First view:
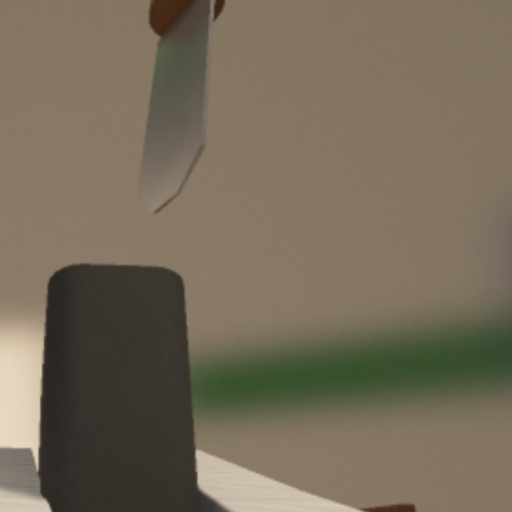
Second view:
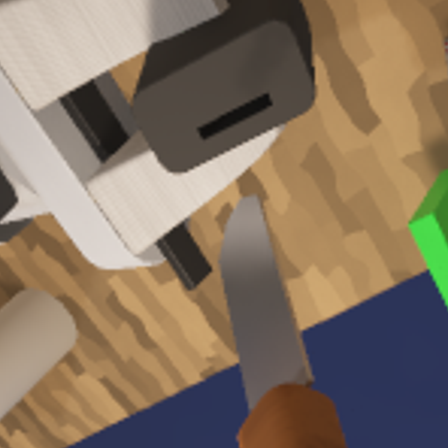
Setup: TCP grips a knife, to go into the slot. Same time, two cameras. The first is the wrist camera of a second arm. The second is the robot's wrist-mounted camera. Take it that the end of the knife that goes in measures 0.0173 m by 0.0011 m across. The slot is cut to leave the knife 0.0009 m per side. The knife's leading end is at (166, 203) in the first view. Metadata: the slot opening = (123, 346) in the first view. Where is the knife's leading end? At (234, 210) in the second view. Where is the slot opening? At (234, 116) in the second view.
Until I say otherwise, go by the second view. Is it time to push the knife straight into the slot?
No. Swing the knife's tail end 10 deg left and 3 deg towards the camera, pivoting on its tip. Roll it 33 deg clockwise, as seen from its tail end. Move the knife 2 mm left and 8 mm towards the camera. Then slide it straight in.
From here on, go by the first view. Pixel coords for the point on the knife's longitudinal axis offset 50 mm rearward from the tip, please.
(181, 54)
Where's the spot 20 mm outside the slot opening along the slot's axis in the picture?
(121, 253)
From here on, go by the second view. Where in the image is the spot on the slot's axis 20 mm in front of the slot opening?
(231, 151)
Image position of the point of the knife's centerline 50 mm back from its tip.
(269, 353)
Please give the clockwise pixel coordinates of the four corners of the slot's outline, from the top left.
(196, 128), (267, 92), (273, 105), (202, 140)
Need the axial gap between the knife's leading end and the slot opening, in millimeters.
29 mm
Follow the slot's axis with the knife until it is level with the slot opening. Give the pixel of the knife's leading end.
(238, 155)
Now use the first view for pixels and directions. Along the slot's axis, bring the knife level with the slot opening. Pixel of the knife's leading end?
(174, 337)
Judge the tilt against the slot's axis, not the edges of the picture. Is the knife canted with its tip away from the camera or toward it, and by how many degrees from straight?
Tip toward the camera, 8°
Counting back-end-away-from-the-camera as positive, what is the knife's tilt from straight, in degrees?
8 degrees
